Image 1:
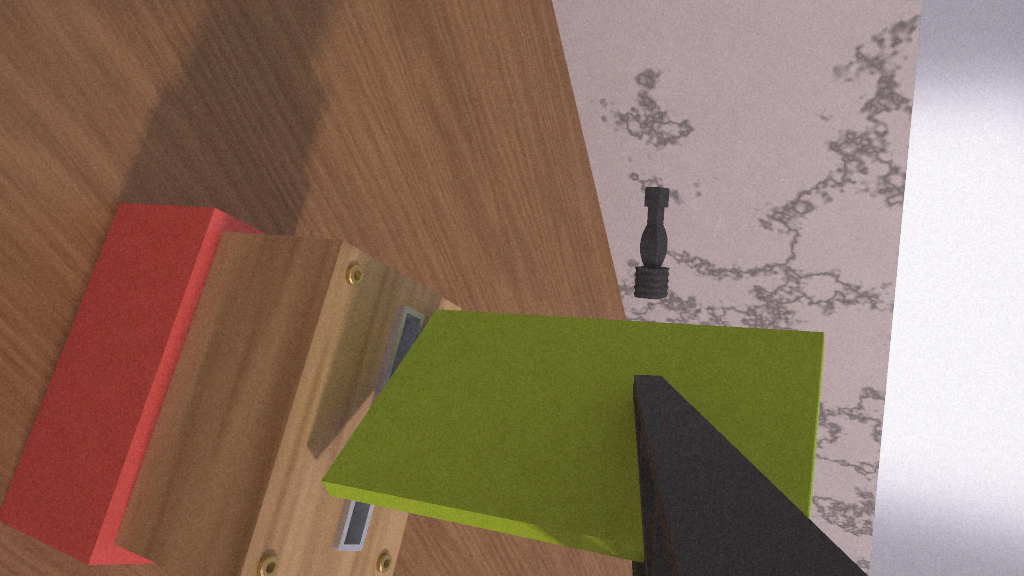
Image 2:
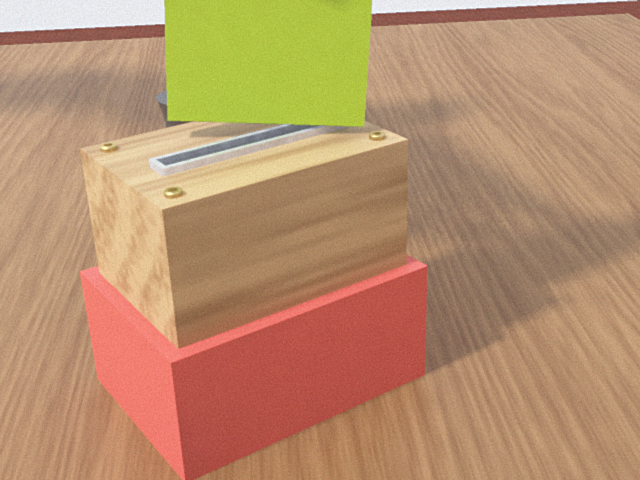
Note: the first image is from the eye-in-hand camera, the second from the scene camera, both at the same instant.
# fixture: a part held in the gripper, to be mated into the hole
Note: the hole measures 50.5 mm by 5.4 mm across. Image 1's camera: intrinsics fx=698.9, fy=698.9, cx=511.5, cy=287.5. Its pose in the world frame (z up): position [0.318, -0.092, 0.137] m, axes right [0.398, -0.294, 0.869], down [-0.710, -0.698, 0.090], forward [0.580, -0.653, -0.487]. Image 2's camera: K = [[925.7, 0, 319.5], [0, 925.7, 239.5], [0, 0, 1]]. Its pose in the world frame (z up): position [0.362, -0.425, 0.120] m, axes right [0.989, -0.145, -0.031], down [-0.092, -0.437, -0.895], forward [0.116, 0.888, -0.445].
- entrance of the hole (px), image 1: (384, 425)
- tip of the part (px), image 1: (388, 392)
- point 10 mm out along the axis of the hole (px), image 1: (420, 434)
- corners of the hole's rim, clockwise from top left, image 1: (407, 312), (420, 319), (359, 544), (343, 544)
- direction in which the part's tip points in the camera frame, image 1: [-0.90, -0.04, 0.44]
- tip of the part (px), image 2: (266, 121)
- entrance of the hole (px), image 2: (252, 139)
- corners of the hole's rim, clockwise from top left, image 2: (155, 159), (328, 115), (340, 120), (165, 165)
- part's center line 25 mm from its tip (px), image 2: (268, 23)
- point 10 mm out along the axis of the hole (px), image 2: (249, 100)
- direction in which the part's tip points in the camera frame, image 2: [-0.04, 0.90, 0.44]
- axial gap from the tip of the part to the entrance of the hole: 2.0 mm
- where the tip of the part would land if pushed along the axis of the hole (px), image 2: (267, 128)
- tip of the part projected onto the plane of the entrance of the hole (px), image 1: (381, 391)
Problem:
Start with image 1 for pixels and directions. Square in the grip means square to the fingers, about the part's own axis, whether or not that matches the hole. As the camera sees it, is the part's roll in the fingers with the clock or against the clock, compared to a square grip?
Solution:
against the clock
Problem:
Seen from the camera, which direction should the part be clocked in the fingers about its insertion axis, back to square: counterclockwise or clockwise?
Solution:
clockwise
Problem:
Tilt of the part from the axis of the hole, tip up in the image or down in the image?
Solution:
down
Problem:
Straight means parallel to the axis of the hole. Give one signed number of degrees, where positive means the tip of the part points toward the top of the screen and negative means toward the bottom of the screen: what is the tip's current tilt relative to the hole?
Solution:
-3.8
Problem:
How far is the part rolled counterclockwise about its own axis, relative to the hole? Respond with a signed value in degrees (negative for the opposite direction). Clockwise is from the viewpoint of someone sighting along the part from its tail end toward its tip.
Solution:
-32.8
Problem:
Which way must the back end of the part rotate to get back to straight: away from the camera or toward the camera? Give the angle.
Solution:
Toward the camera, 2.0°
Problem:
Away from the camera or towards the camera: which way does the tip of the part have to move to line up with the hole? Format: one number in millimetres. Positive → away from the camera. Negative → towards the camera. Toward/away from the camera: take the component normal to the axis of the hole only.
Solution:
4.0
